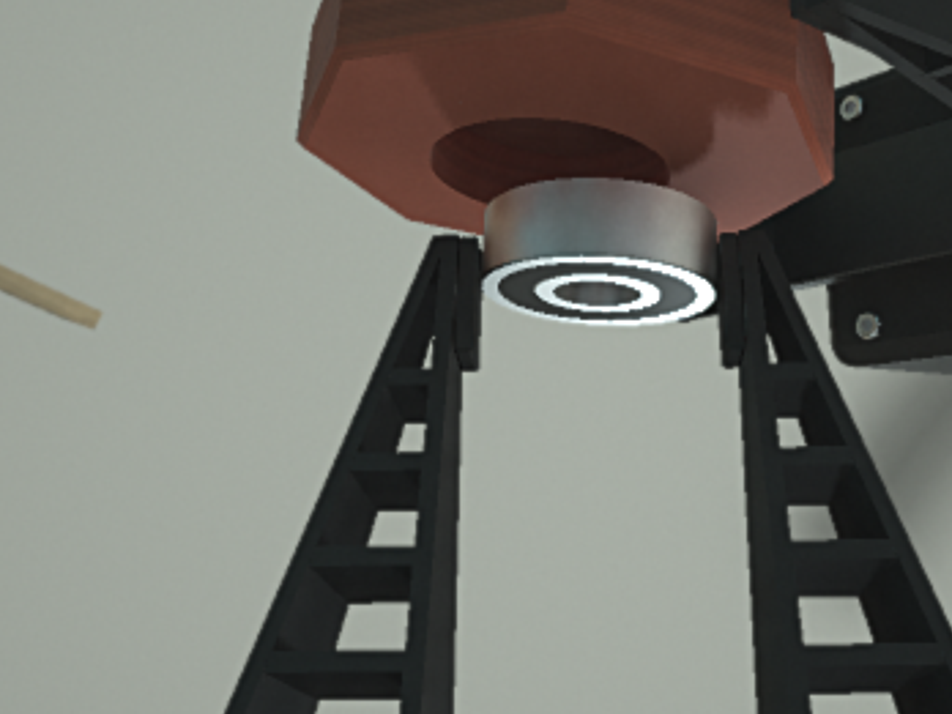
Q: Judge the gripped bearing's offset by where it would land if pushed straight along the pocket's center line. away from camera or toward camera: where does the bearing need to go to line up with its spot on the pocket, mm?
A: toward camera, 3.4 mm

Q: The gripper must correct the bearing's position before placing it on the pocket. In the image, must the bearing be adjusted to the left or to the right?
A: To the left
